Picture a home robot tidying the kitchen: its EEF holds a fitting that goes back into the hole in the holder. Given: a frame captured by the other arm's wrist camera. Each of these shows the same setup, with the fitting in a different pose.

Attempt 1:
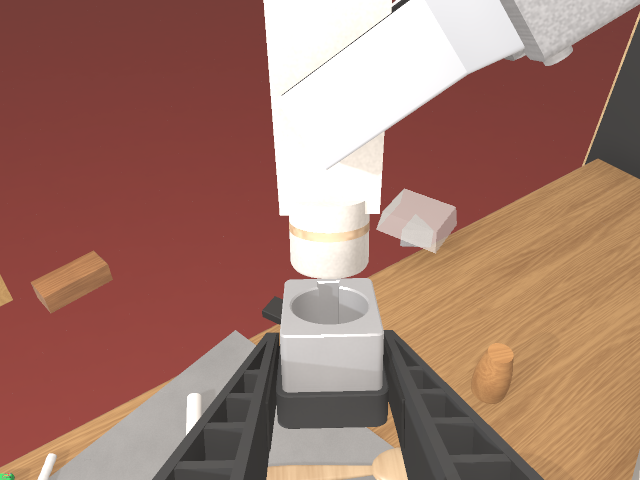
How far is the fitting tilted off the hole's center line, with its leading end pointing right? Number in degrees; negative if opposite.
0
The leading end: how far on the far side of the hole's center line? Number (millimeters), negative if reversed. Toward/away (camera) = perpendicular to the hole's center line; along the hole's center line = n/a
0.0
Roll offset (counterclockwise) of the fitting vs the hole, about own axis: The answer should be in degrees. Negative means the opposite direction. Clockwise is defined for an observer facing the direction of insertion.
0
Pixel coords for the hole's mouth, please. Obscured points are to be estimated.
(330, 303)
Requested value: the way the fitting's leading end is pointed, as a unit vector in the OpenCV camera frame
[0.02, 0.93, 0.37]

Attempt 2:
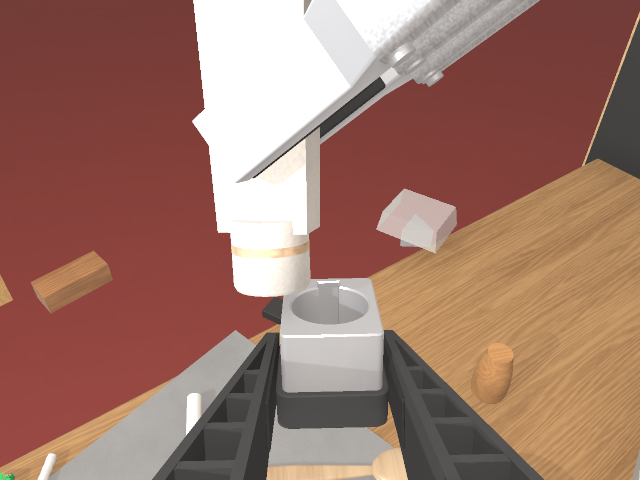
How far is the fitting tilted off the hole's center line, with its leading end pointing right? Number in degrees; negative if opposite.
1
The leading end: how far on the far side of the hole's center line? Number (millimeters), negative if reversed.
1.0
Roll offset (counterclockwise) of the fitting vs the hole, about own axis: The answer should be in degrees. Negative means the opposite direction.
-17
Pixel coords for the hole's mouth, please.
(330, 303)
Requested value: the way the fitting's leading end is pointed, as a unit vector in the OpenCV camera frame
[0.03, 0.98, 0.20]

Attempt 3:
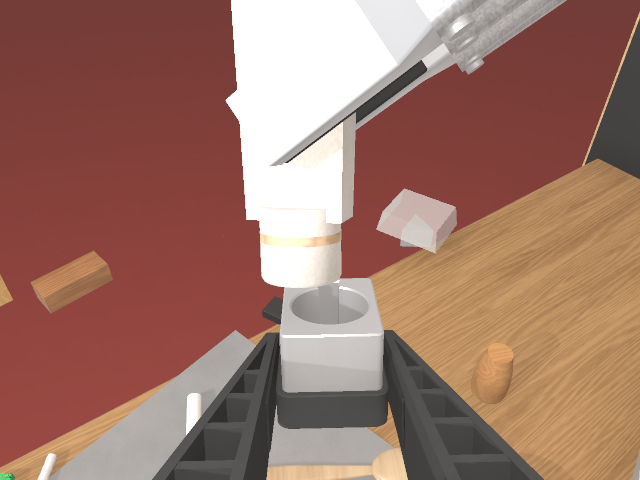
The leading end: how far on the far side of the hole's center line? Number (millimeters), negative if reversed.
-4.1
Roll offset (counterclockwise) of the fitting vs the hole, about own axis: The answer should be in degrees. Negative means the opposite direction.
-18
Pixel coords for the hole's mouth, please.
(330, 303)
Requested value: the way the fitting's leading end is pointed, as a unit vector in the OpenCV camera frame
[0.01, 0.98, 0.20]
